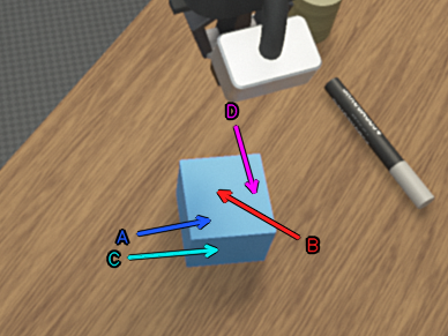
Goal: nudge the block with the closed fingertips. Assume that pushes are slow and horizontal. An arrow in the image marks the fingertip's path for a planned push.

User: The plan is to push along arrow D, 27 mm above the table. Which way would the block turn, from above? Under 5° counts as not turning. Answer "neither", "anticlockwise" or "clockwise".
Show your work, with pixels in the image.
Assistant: The push goes from (235, 127) to (254, 191).
In the image, it goes mostly down.
The center of mass is at (222, 211).
The push's line passes right of the center of mass.
Pushing down, right of the center of mass, turns it clockwise.
Answer: clockwise
